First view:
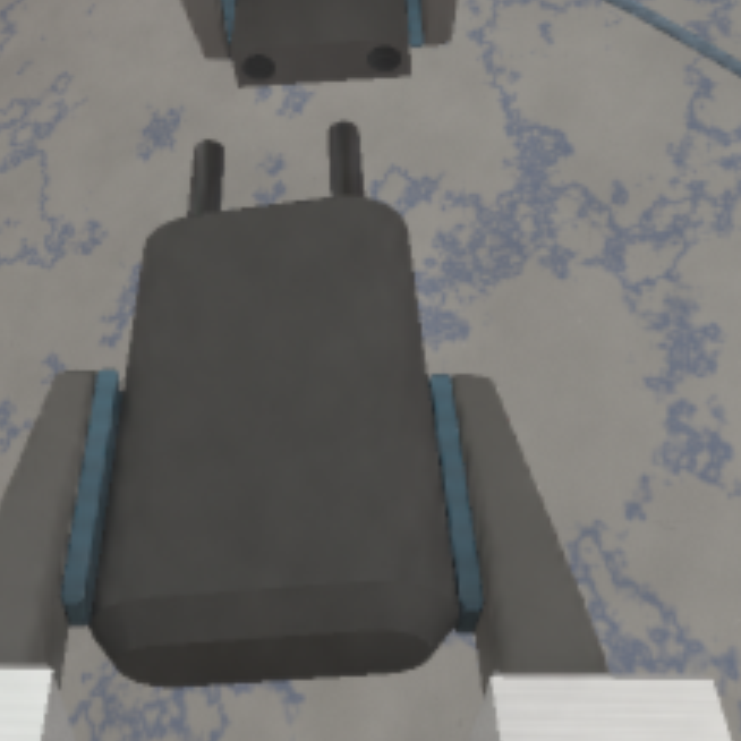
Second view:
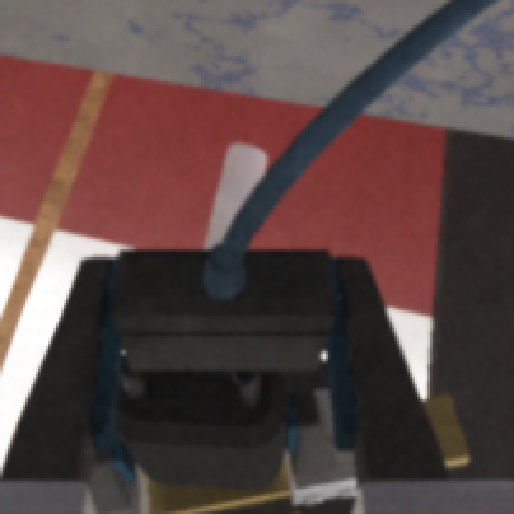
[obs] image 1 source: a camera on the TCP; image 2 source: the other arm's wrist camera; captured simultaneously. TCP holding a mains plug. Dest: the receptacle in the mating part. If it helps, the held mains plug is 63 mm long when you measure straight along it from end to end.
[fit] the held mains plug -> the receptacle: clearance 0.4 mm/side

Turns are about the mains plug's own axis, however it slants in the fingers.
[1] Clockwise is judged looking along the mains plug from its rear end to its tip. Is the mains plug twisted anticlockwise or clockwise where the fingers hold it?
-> Anticlockwise

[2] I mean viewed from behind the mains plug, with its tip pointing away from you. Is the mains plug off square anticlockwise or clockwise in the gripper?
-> Anticlockwise
